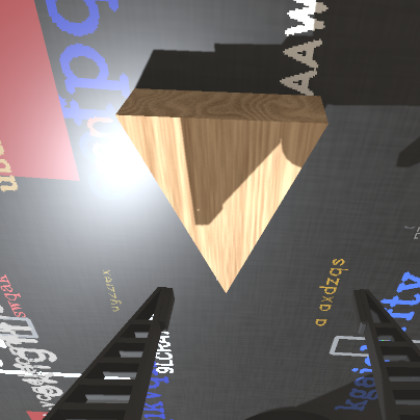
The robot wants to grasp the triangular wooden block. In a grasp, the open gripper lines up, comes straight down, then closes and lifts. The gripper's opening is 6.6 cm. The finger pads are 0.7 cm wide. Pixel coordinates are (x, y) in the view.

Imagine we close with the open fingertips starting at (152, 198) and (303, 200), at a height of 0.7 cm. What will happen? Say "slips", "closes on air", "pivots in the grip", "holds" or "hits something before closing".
holds
